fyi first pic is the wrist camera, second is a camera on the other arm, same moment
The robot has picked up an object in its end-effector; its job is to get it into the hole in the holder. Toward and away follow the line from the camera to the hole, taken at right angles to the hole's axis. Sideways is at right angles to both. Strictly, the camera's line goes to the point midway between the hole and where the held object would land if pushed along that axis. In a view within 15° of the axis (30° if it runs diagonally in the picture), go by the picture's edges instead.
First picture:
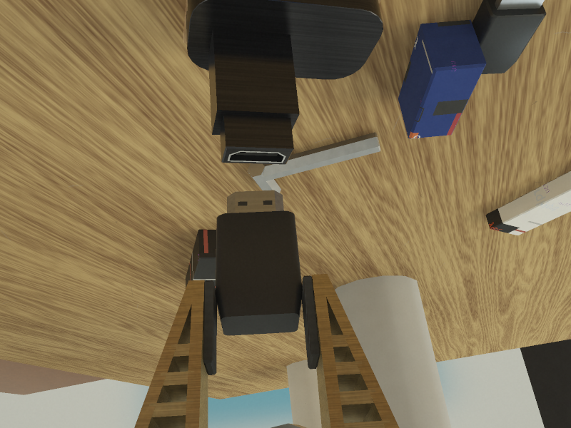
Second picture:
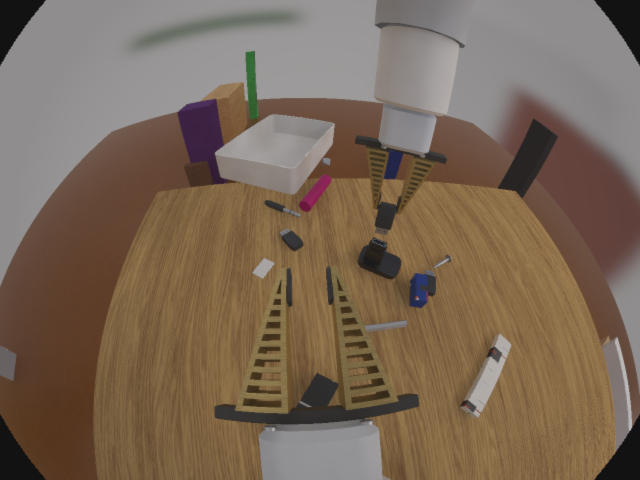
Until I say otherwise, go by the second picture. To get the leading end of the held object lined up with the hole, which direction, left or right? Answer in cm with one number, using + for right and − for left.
+0.21
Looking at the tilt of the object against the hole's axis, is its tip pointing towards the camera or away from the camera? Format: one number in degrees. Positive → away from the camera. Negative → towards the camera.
-17.6
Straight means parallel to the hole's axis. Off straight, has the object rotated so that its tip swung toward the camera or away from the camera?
Toward the camera
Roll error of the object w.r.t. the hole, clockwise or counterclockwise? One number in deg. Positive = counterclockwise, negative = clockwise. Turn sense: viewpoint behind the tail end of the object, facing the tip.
+11.2
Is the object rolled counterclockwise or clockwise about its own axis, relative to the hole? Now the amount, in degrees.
11.2° counterclockwise
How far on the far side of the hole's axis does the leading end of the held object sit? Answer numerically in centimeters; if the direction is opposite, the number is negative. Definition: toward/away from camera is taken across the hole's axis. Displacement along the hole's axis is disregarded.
+0.30
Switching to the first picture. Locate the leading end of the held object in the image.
x=254, y=196
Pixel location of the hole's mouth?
x=257, y=156
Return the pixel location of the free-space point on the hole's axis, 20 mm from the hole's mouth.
x=263, y=226
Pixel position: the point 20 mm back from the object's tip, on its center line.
x=257, y=261
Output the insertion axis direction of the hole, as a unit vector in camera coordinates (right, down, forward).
[-0.09, -0.93, 0.36]
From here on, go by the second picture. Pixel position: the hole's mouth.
x=379, y=242
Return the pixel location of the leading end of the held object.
x=380, y=233
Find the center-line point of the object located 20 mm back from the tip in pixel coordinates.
x=385, y=217
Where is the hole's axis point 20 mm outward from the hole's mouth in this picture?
x=383, y=231
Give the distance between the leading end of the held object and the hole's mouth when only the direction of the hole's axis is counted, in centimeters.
1.29
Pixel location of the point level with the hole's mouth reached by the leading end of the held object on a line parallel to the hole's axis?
x=378, y=239
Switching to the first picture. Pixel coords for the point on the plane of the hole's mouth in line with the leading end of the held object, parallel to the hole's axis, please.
x=251, y=151
